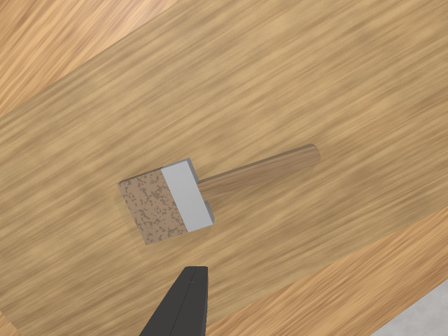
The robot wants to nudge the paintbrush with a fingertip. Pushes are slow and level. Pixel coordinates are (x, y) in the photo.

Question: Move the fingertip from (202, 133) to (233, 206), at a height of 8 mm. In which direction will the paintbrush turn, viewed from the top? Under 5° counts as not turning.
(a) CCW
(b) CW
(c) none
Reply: b
